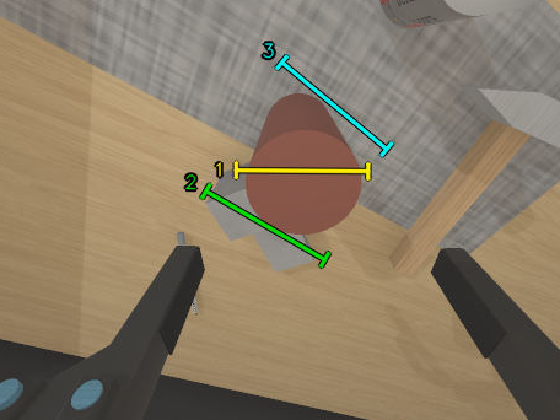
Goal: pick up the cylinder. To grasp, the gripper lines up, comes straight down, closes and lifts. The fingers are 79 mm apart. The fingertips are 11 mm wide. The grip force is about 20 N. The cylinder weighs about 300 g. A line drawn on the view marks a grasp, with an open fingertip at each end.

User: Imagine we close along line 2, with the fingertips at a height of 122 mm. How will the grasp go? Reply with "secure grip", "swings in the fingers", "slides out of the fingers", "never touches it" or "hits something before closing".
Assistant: never touches it
